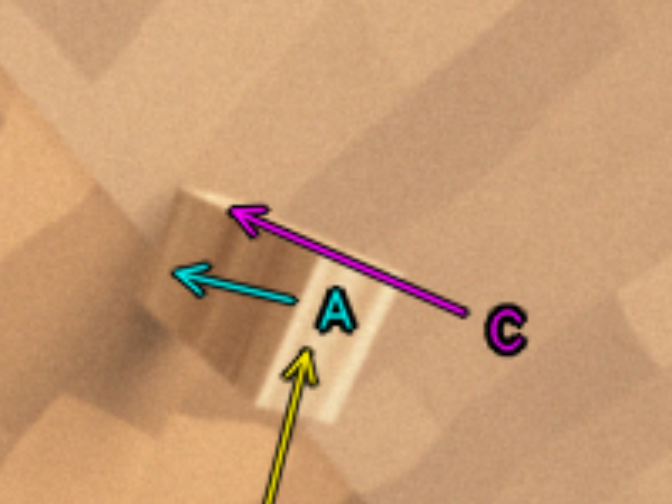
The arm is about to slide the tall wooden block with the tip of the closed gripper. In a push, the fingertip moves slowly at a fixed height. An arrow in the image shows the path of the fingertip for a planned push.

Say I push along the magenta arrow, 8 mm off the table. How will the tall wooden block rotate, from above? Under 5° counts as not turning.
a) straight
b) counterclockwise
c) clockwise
b
